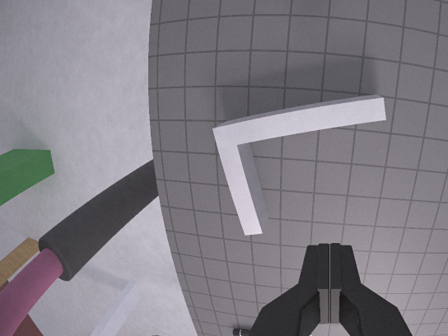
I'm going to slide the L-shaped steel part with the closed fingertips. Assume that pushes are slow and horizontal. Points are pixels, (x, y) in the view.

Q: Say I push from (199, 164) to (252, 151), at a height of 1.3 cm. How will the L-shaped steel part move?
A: It slides along with almost no turn.
